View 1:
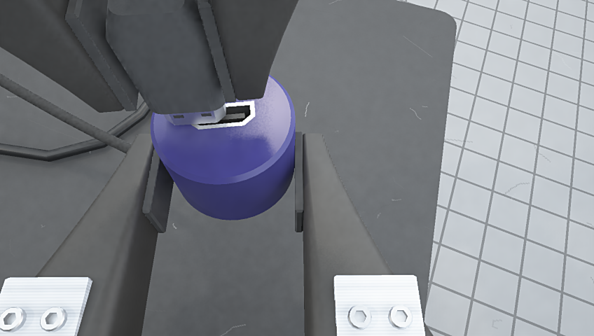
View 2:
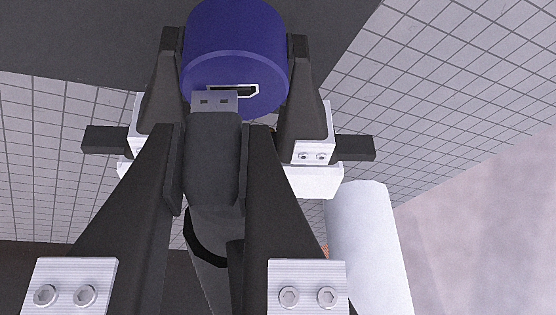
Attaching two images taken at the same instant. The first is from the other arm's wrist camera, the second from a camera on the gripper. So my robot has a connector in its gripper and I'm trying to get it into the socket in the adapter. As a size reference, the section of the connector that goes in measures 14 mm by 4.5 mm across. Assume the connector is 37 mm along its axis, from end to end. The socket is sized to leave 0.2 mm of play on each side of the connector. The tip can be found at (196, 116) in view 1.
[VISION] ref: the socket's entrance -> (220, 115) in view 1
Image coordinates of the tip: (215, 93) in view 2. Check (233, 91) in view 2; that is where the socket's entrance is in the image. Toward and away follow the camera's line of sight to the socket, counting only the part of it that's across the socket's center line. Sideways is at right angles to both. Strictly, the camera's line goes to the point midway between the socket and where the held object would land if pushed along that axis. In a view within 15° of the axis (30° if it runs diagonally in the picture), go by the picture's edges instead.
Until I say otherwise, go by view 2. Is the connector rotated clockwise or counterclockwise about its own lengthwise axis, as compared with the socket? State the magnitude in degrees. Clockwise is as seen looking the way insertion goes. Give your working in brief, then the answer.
Across its tip, its midline runs from (193, 93) to (237, 93)
Matched to the socket, that would run from (193, 94) to (237, 92)
So it's rolled about 1° clockwise
So: 1° clockwise
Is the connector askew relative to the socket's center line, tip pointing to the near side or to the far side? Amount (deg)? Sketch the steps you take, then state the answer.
If it were straight, the connector would be seen about 52° from end-on
It's seen about 57° from end-on
Its tail end leans 57 - 52 = 5° to the far side, so its tip points to the near side
So: 5° to the near side
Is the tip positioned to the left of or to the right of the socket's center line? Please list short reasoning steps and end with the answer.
Tip at (215, 93), socket at (233, 91)
Gap along the axis ≈ 0.7 mm
Pushed straight in, it lands at (215, 91)
Its miss has a component of 17.9 px left
Scale that way ≈ 3.18 px/mm
Offset = 17.9 / 3.18 = 5.6 mm
So: left
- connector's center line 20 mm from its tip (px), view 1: (175, 65)
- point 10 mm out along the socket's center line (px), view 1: (213, 89)
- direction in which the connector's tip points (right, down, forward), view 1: [-0.03, 0.36, 0.93]
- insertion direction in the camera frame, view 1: [-0.01, 0.45, 0.89]
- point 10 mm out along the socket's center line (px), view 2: (232, 117)
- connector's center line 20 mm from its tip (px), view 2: (213, 151)
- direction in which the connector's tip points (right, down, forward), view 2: [-0.04, -0.92, 0.39]
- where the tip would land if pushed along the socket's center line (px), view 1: (196, 117)
